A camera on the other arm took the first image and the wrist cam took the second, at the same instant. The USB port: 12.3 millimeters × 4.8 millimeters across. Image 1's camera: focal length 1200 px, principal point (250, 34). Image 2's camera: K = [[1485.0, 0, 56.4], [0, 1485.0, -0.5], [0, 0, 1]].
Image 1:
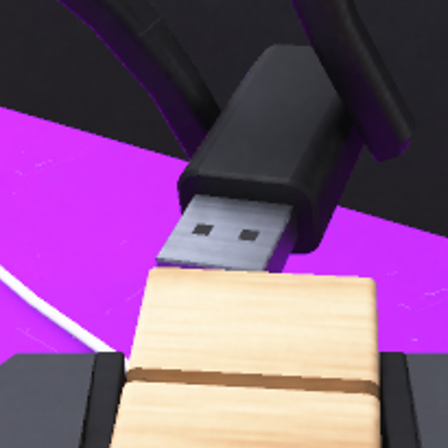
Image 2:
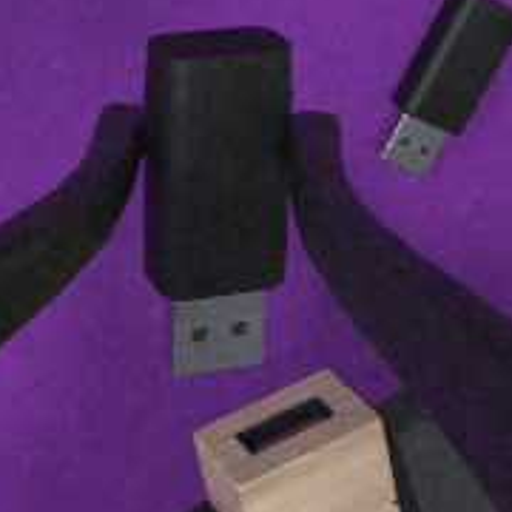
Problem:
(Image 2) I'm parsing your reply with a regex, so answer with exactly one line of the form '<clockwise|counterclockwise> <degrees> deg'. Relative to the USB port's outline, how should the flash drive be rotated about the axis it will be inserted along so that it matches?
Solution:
counterclockwise 6 deg

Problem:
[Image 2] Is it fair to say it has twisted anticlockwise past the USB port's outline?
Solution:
No

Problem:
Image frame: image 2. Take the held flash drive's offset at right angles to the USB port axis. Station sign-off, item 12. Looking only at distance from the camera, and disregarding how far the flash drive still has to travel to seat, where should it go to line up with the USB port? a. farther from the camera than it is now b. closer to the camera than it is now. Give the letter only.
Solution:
b

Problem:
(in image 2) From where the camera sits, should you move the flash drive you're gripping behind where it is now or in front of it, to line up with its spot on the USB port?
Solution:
In front

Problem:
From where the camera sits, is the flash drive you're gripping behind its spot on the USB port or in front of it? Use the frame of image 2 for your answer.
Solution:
Behind

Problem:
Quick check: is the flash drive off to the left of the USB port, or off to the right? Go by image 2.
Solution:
It's off to the left.

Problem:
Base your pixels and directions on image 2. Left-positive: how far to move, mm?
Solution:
-7 mm

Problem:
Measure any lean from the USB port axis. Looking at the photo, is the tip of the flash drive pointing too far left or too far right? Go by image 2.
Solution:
It's pointing too far left.

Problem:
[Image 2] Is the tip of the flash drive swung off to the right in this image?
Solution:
No.

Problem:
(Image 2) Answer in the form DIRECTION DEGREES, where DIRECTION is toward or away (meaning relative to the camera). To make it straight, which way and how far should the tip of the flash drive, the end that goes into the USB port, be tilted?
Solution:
away 5

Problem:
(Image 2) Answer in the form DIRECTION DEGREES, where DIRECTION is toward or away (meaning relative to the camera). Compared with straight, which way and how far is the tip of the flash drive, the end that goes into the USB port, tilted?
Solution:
toward 5

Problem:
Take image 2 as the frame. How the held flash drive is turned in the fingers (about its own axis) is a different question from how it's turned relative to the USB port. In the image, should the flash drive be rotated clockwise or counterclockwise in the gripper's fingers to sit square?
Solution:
clockwise

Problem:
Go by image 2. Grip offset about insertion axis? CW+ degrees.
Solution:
-24°
